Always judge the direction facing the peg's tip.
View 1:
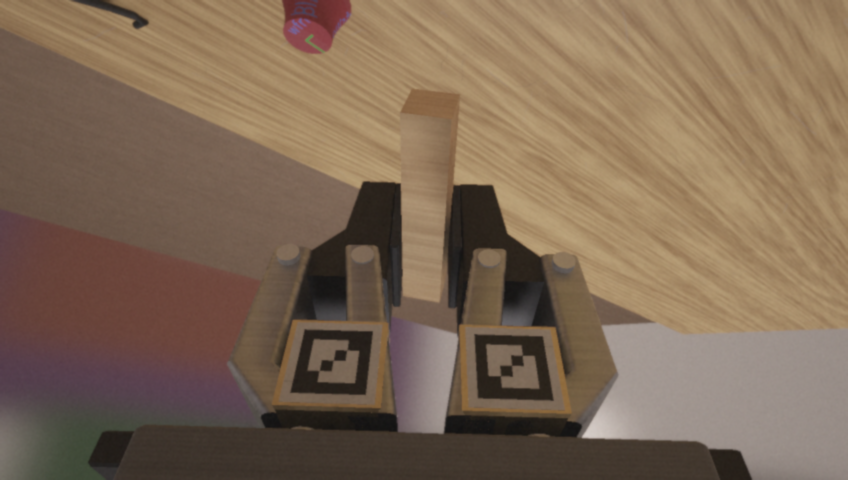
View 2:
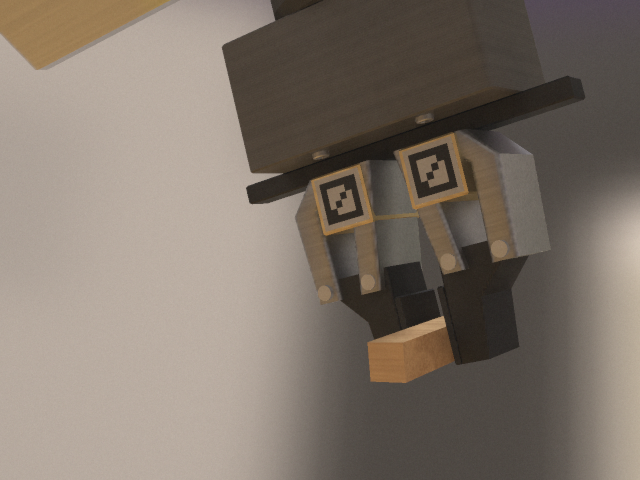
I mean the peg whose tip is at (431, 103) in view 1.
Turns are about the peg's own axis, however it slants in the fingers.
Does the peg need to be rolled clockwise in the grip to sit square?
no

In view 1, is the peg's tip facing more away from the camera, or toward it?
toward
